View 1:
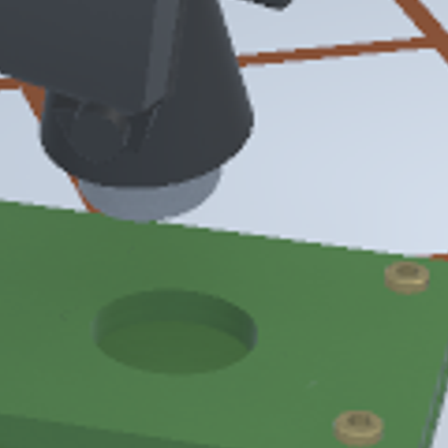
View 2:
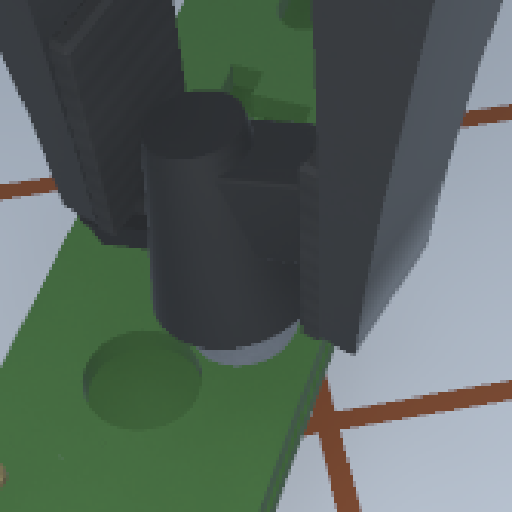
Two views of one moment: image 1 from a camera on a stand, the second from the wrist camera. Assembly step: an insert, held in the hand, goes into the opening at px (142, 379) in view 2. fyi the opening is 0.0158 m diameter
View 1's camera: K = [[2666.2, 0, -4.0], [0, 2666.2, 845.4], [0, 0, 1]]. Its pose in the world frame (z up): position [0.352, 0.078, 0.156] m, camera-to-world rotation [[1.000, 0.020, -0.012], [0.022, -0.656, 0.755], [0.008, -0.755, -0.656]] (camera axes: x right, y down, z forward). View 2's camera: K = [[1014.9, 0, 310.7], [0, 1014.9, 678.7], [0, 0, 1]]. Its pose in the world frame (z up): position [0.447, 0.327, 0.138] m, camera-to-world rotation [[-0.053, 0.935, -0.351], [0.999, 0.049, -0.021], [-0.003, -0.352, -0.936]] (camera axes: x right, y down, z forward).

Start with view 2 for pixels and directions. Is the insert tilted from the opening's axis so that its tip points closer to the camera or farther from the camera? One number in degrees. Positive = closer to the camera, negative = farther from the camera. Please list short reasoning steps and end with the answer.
Tip at (246, 325)
20 mm back along its center line: (208, 183)
If it were straight, that would be at (234, 196)
The difference has a component of 19.6 px farther from the camera
At about 7.26 px/mm, that's 19.6 / 7.26 = 2.7 mm
Its upper end leans asin(2.7 / 20) = 8° that way, so its tip points closer to the camera
Answer: 8

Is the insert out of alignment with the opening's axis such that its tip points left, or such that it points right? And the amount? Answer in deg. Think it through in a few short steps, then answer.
Tip at (246, 325)
20 mm back along its center line: (208, 183)
If it were straight, that would be at (234, 196)
The difference has a component of 22.2 px left
At about 9.44 px/mm, that's 22.2 / 9.44 = 2.4 mm
Its upper end leans asin(2.4 / 20) = 7° that way, so its tip points right
Answer: right, 7°

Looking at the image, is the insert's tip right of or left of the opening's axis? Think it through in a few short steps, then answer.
Tip at (246, 325), opening at (142, 379)
Gap along the axis ≈ 8.4 mm
Pushed straight in, it lands at (250, 368)
Its miss has a component of 107.9 px right
Scale that way ≈ 7.64 px/mm
Offset = 107.9 / 7.64 = 14.1 mm
Answer: right
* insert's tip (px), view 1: (149, 179)
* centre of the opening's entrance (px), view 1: (174, 331)
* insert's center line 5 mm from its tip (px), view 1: (146, 135)
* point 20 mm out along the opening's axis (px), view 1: (185, 133)
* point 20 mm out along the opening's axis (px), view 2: (114, 267)
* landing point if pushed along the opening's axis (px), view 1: (146, 258)

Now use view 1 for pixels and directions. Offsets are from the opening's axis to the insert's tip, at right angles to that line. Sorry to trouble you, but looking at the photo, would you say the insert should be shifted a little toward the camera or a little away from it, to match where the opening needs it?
toward

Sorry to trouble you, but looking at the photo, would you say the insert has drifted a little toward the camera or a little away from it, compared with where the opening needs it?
away
